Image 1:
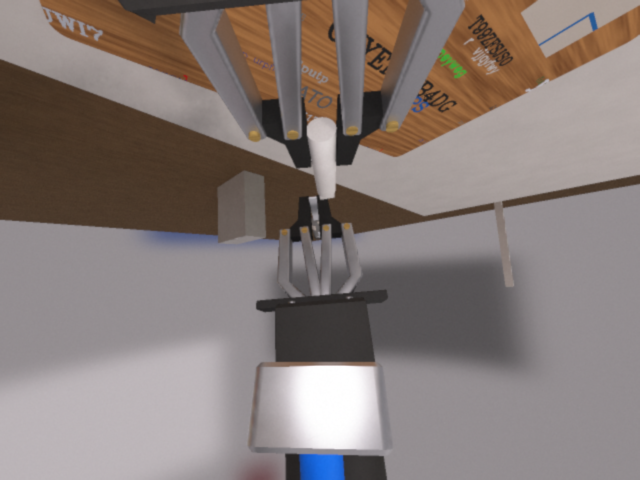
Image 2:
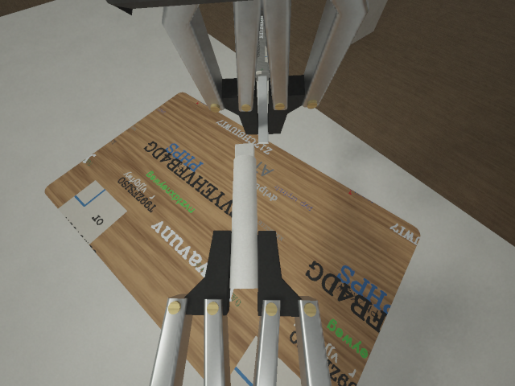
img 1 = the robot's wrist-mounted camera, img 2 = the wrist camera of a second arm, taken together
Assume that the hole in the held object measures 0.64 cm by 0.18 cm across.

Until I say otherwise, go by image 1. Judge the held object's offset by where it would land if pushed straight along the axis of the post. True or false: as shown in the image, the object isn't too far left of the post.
True

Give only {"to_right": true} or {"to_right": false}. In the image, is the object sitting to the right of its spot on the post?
{"to_right": true}

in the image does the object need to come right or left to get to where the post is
left

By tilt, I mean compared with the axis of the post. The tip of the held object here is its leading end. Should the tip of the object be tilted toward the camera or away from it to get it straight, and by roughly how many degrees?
Toward the camera, 2°

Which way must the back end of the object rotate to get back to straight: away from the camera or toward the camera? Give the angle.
Away from the camera, 2°

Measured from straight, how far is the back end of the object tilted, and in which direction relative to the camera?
2°, toward the camera
